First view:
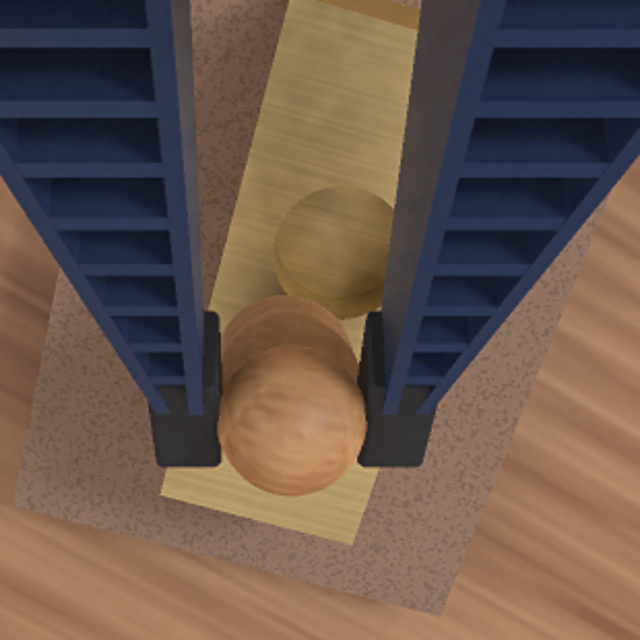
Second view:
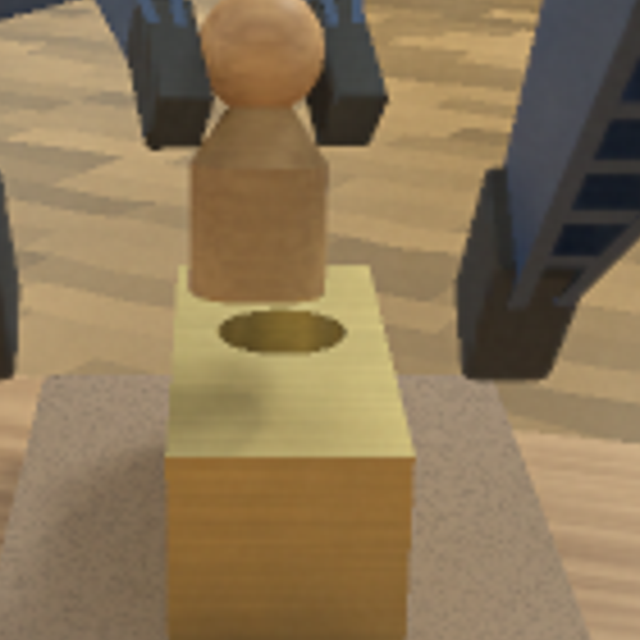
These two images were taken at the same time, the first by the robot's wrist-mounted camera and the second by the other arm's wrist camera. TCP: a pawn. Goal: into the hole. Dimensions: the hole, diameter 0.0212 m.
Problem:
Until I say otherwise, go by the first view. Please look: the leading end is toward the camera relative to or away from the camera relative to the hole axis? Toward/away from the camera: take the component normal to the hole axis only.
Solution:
Away
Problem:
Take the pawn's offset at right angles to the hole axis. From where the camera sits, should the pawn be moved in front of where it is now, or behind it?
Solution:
in front
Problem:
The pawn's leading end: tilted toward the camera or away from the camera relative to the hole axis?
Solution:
Away
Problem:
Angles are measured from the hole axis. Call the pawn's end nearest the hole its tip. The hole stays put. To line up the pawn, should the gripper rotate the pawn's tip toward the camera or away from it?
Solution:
Rotate the tip 10° toward the camera.
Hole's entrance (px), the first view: (340, 254)
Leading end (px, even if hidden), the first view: (284, 363)
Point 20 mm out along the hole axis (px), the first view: (342, 294)
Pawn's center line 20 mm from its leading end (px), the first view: (287, 392)
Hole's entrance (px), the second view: (281, 331)
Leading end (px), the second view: (256, 293)
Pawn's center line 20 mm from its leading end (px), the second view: (259, 161)
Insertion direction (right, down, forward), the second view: [0.01, 0.91, 0.42]
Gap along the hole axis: 12 mm
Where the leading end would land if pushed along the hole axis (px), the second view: (256, 366)
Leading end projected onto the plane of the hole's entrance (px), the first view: (286, 336)
